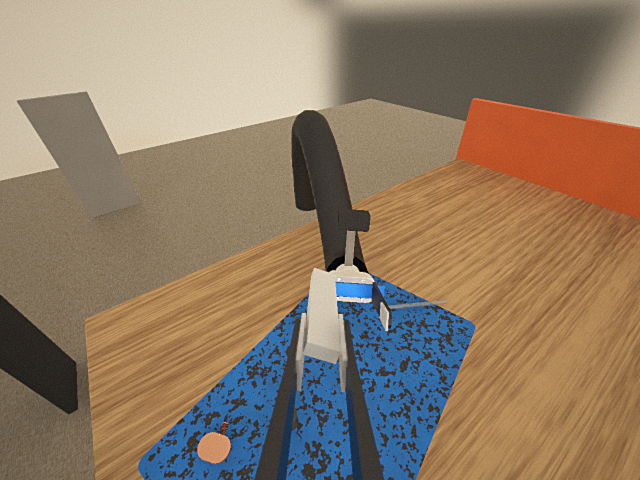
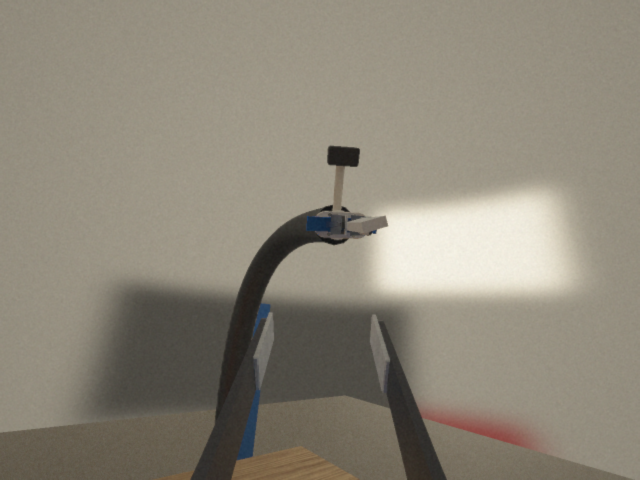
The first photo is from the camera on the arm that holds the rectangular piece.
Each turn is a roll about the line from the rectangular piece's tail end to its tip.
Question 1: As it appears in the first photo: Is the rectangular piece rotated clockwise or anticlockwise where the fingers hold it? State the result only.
Clockwise
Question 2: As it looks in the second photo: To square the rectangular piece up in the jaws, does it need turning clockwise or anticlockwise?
Clockwise
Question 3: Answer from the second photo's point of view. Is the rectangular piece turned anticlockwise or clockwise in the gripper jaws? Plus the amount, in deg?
Anticlockwise, 18°
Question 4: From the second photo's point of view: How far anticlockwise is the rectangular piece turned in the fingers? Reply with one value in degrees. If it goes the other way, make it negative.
18
